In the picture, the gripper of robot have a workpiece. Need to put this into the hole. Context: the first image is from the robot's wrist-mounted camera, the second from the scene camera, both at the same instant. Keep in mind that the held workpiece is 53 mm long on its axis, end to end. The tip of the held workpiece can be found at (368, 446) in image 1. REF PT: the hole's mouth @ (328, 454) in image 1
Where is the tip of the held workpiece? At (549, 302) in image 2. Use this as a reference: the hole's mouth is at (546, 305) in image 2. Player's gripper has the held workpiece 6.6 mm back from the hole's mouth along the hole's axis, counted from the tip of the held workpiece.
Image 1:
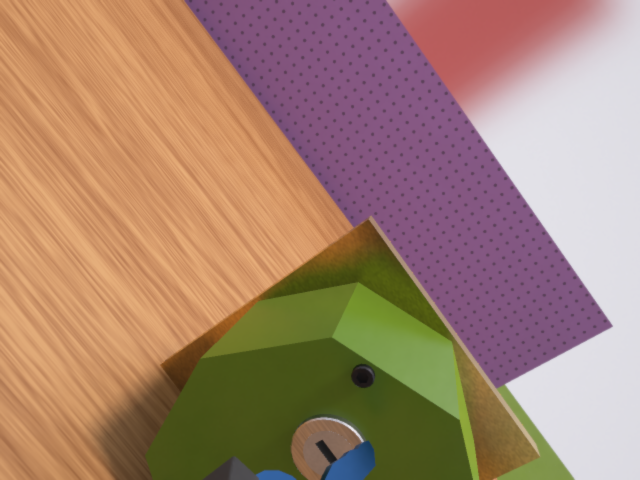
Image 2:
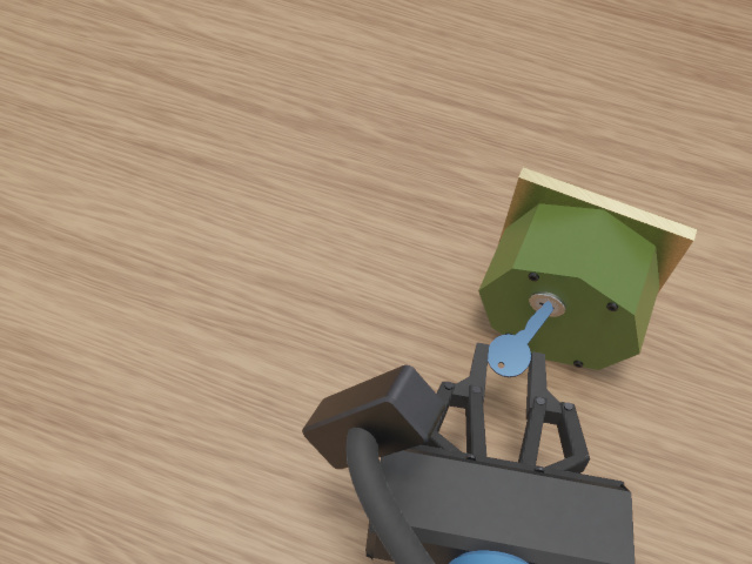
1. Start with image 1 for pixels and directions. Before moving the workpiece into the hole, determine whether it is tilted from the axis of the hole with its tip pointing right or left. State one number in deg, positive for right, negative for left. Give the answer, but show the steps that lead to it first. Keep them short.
Tip at (368, 446)
10 mm back along its center line: (350, 464)
If it were straight, that would be at (363, 470)
The difference has a component of 14.1 px left
At about 4.19 px/mm, that's 14.1 / 4.19 = 3.4 mm
Its rear end leans asin(3.4 / 10) = 20° that way, so its tip points right
Answer: +20

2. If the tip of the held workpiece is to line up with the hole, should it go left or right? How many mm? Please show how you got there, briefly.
Tip at (368, 446), hole at (328, 454)
Gap along the axis ≈ 6.6 mm
Pushed straight in, it lands at (371, 432)
Its miss has a component of 35.9 px right
Scale that way ≈ 3.66 px/mm
Offset = 35.9 / 3.66 = 9.8 mm
Answer: 9.8 mm left

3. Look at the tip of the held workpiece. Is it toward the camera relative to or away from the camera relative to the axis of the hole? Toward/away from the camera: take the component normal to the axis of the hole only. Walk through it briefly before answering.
Image 1: tip at (368, 446), hole at (328, 454)
Image 2: tip at (549, 302), hole at (546, 305)
Let g be the gap along the axis, d the offset away from image 1's camera, and s the offset to the right in image 1
s ≈ 9.8 mm
In image 1 it looks -5.3 mm out along the axis: 0.59 g + 0.8 d - 0.04 s = -5.3
In image 2 it looks -2.3 mm out along the axis: 0.84 g + 0.42 d - 0.34 s = -2.3
Solving: g = 6.8 mm, d = -11.2 mm
Answer: Toward
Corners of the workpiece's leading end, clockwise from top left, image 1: (362, 443), (368, 440), (374, 449), (368, 452)
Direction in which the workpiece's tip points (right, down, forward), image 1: [0.52, -0.10, 0.85]
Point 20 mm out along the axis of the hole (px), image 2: (536, 332)
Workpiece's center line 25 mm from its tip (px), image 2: (524, 335)
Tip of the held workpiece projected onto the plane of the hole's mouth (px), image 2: (552, 293)
